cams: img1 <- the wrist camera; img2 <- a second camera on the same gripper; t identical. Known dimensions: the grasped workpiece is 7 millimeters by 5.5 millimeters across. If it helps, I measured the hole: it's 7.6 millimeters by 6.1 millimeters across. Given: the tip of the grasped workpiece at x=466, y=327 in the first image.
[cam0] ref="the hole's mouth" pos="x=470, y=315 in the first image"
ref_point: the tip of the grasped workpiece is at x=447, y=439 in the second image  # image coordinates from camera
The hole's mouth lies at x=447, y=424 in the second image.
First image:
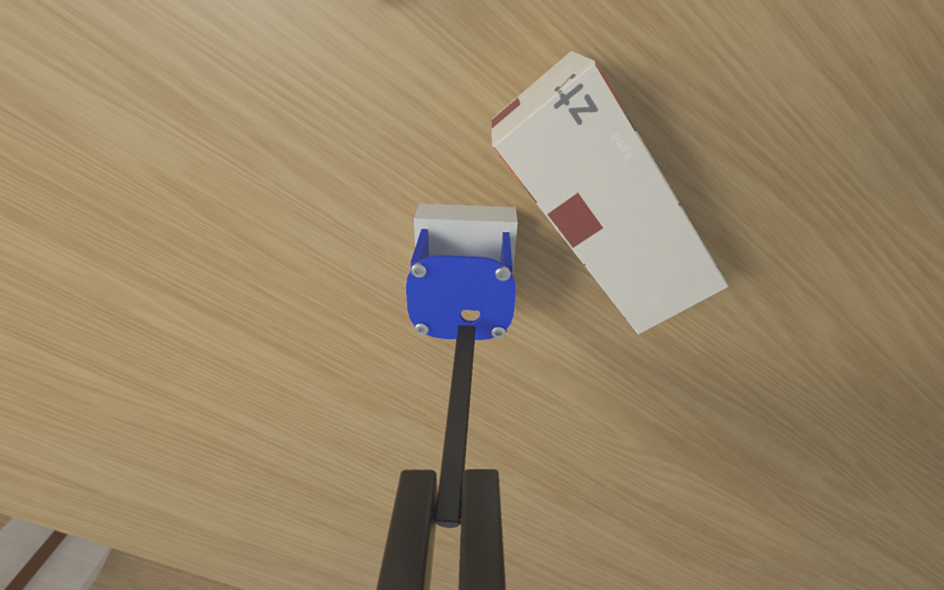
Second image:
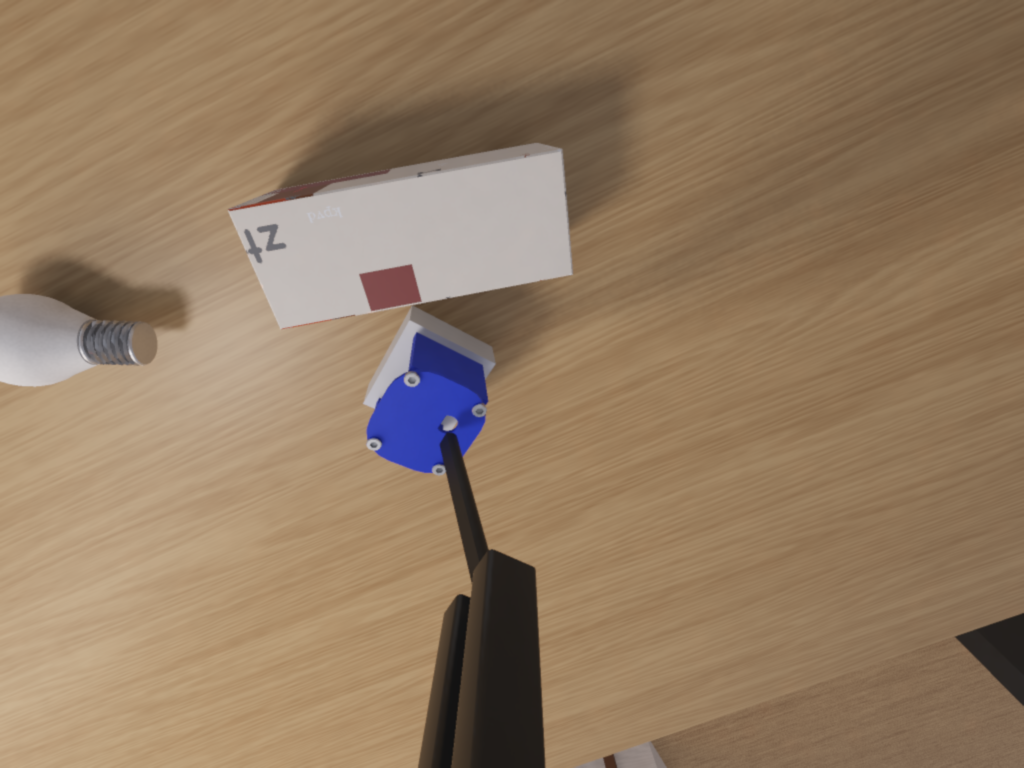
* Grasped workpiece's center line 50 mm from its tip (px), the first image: x=454, y=455
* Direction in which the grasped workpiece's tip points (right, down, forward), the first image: [0.07, -0.71, 0.71]
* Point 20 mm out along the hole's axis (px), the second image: x=447, y=458
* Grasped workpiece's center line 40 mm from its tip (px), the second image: x=471, y=531
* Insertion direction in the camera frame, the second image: [-0.13, -0.49, 0.86]
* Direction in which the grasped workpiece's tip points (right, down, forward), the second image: [-0.28, -0.59, 0.76]
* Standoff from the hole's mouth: 0.73 cm
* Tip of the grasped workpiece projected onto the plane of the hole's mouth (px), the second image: x=447, y=427
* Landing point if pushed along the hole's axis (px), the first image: x=467, y=316

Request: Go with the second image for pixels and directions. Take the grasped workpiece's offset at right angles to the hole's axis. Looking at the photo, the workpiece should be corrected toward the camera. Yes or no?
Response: Yes

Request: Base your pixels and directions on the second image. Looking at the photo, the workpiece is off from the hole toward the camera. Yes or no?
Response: No

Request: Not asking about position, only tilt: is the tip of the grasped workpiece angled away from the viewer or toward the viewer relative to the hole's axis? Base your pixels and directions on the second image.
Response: Toward

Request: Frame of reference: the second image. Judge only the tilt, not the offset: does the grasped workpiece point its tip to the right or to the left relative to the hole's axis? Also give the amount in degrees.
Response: Left, 10°

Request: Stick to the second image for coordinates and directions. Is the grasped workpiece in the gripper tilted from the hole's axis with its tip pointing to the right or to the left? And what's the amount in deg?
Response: Left, 10°

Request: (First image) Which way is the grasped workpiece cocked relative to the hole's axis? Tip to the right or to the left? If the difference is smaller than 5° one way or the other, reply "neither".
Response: neither

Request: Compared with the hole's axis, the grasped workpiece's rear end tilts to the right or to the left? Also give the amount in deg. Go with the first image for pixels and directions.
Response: Left, 1°
